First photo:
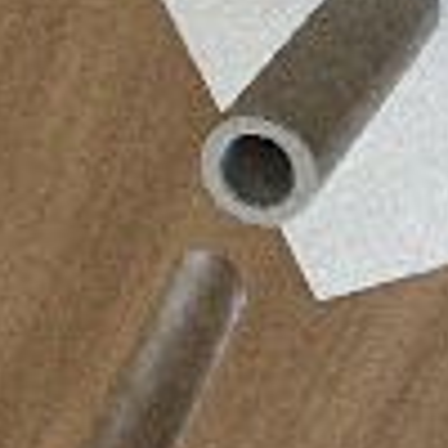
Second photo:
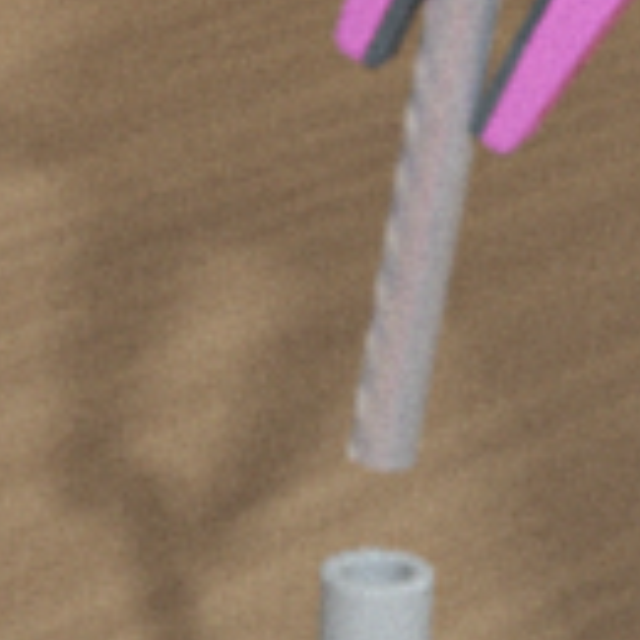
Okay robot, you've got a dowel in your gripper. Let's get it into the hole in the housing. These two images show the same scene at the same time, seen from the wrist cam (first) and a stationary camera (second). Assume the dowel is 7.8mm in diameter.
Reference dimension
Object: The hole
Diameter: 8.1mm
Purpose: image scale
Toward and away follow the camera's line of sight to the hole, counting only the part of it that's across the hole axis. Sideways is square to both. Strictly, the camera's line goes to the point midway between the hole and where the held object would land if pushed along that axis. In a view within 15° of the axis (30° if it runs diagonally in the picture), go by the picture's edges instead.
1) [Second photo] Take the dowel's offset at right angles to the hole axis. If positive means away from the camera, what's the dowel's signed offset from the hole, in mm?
-4.5 mm
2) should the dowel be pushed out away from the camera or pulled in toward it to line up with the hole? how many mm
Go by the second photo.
pushed out away from the camera, 4.5 mm
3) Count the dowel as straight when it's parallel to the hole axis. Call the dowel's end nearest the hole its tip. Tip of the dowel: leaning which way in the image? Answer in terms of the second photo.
Left
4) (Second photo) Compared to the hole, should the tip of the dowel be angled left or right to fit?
Right.
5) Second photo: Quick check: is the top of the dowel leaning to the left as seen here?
No.
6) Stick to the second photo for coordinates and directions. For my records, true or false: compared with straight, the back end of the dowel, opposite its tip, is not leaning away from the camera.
True
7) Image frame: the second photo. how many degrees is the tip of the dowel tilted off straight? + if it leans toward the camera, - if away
-3°
